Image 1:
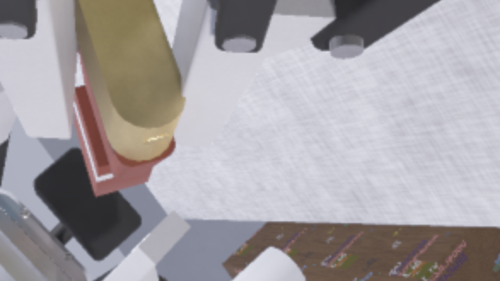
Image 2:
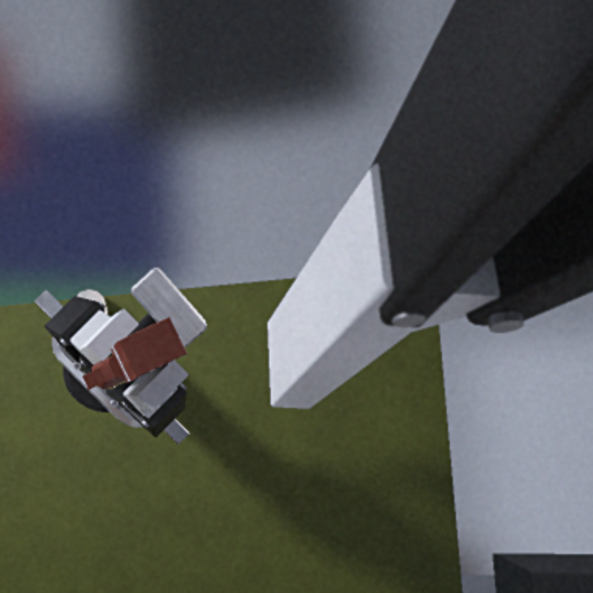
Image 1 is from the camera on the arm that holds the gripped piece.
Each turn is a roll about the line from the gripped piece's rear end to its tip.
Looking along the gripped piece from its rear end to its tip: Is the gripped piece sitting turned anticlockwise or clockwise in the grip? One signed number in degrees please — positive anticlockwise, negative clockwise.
+20
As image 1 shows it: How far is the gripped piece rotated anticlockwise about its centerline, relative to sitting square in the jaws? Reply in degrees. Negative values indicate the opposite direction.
+20
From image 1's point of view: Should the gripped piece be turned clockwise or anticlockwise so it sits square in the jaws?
Clockwise
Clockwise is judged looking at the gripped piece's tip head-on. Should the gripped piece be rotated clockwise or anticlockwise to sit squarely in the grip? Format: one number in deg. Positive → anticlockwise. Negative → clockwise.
+20
